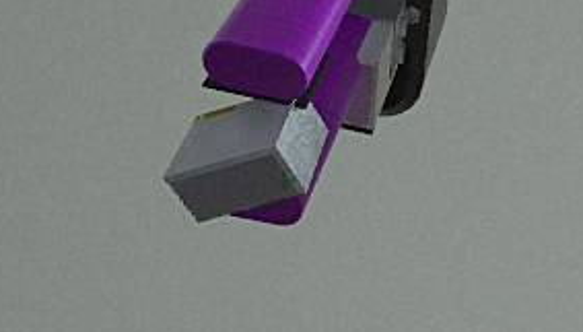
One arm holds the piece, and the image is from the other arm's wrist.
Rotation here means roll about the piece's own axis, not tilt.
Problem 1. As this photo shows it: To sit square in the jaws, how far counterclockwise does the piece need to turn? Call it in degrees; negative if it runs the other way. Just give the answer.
-31.3
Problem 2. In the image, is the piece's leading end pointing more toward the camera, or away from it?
toward
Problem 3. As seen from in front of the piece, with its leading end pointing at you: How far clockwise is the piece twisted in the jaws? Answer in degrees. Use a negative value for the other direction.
-31.3
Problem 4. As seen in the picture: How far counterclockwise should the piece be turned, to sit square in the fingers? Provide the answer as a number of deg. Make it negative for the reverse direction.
-31.3
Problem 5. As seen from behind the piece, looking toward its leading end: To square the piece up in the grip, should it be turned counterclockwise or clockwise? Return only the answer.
counterclockwise
